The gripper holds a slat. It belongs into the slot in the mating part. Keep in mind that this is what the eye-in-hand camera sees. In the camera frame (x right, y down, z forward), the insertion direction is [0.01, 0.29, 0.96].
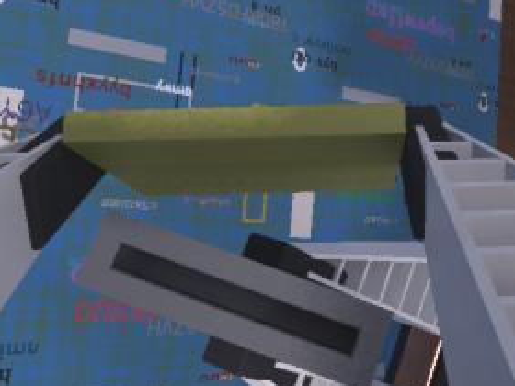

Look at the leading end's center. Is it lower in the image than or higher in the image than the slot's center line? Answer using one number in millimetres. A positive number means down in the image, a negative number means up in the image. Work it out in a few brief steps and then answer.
Leading end at (269,181), slot at (233,297)
Gap along the axis ≈ 0.7 mm
Pushed straight in, it lands at (269,182)
Its miss has a component of 115.4 px up in the image
Scale that way ≈ 3.72 px/mm
Offset = 115.4 / 3.72 = 31.0 mm
Final answer: -31.0

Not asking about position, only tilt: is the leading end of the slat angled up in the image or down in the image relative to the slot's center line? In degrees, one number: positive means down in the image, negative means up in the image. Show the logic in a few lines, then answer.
Leading end at (269,181)
50 mm back along its center line: (241,134)
If it were straight, that would be at (241,134)
The difference has a component of 0.0 px down in the image
At about 4.58 px/mm, that's 0.0 / 4.58 = 0.0 mm
Its back end leans asin(0.0 / 50) = 0° that way
Final answer: 0

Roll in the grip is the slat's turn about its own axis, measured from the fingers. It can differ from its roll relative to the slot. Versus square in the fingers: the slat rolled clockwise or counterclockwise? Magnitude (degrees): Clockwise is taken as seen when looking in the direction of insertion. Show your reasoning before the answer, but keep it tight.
Across its leading end, its midline runs from (146,184) to (392,178)
Square in the fingers, that would run from (146,184) to (392,178)
So it's rolled about 0°
Final answer: 0°

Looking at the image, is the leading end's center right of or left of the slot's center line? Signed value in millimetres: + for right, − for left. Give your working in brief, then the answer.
Leading end at (269,181), slot at (233,297)
Gap along the axis ≈ 0.7 mm
Pushed straight in, it lands at (269,182)
Its miss has a component of 32.2 px right
Scale that way ≈ 3.69 px/mm
Offset = 32.2 / 3.69 = 8.7 mm
Final answer: 8.7

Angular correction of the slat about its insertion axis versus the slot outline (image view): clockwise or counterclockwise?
clockwise

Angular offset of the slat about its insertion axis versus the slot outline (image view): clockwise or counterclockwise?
counterclockwise
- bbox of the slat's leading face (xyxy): [145, 167, 393, 196]
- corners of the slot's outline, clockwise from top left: (120,242), (359,329), (350,355), (109,266)
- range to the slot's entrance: 20.3 cm
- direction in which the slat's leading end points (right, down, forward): [0.01, 0.29, 0.96]
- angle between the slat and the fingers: 34°
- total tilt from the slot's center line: 0°
